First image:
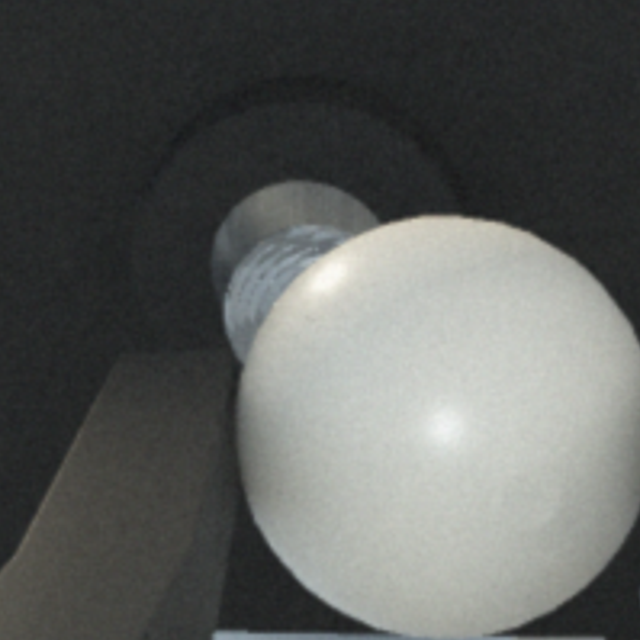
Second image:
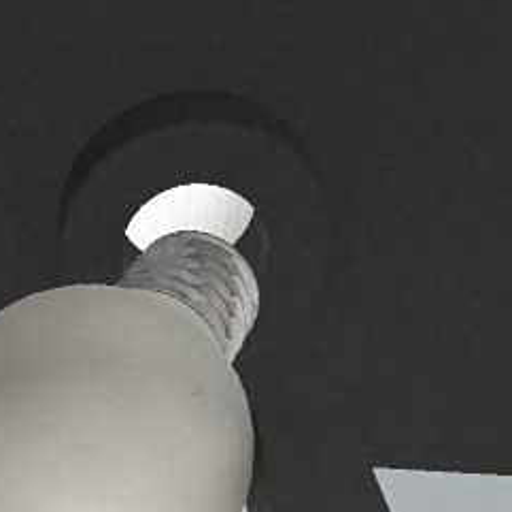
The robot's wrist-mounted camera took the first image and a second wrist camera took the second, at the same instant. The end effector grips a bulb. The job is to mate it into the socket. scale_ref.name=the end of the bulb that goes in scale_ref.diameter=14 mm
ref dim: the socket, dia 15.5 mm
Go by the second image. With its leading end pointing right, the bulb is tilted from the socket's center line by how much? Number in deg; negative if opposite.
+21
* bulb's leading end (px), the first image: x=301, y=303
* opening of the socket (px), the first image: x=302, y=269
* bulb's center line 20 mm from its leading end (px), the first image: x=388, y=377
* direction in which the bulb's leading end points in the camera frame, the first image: [-0.38, -0.30, 0.88]
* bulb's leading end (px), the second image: x=196, y=289
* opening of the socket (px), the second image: x=194, y=253
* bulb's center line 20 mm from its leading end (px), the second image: x=130, y=387
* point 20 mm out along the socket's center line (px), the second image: x=208, y=342
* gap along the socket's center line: 8.5 mm
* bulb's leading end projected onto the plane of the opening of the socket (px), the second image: x=191, y=253
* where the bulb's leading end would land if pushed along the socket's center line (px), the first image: x=306, y=268
